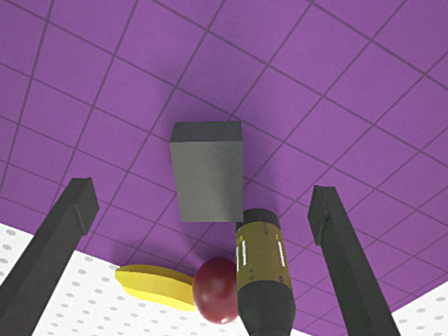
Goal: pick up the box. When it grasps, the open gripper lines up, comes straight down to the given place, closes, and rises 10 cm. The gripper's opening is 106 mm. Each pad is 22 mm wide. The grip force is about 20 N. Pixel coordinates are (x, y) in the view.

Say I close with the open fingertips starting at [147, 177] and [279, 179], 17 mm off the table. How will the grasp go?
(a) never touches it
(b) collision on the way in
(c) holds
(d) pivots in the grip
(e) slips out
c
